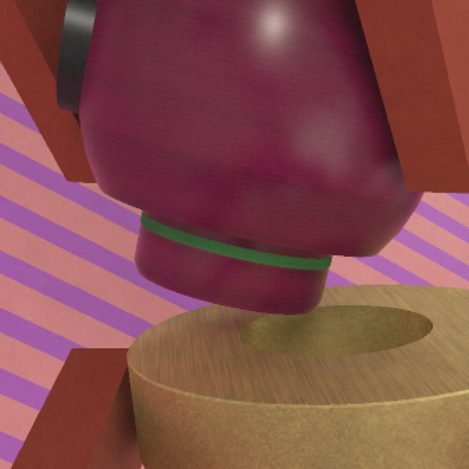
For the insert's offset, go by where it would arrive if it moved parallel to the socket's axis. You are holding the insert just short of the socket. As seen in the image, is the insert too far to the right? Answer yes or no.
No
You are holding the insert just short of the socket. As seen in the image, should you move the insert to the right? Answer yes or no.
Yes
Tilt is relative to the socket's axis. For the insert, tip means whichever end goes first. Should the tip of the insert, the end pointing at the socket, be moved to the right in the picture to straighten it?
Yes
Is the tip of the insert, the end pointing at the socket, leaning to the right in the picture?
No
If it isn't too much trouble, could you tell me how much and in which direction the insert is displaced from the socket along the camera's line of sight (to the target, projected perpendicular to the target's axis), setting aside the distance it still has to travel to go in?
6.6 mm away from the camera
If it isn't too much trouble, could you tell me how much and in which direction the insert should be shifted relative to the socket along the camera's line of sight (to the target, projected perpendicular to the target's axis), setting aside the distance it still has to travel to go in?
6.6 mm toward the camera
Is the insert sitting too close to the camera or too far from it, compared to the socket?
Too far
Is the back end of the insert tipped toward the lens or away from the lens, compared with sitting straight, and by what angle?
Away from the lens, 2°
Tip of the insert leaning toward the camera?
Yes
